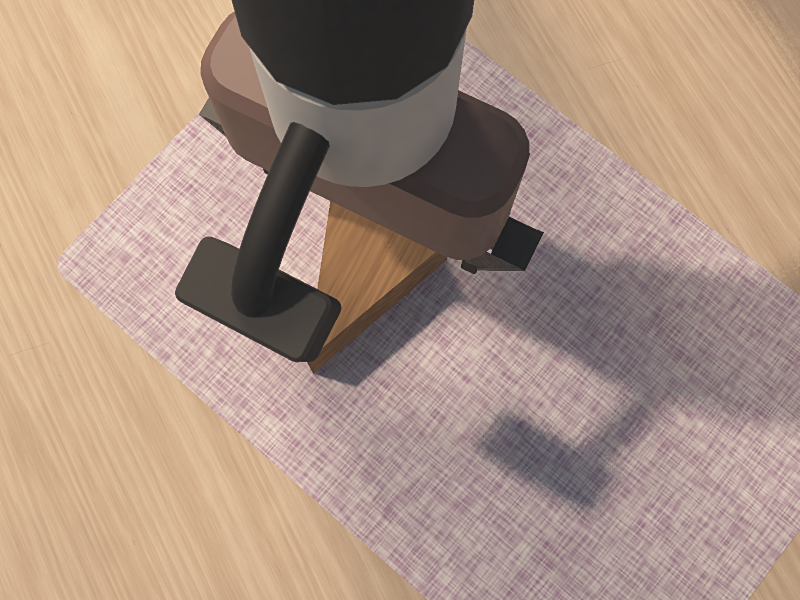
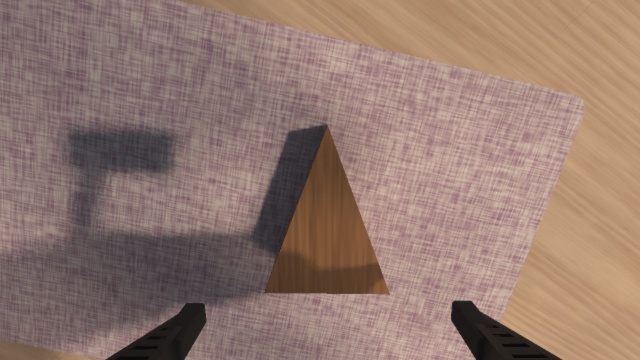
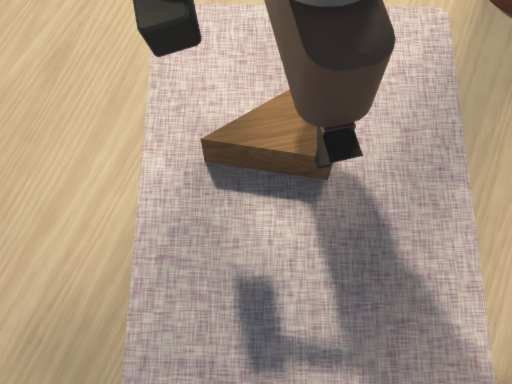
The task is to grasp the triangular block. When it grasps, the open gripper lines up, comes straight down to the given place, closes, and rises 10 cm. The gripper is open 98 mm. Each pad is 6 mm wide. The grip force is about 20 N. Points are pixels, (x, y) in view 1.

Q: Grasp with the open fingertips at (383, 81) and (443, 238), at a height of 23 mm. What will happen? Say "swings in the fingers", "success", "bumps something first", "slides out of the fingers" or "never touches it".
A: bumps something first
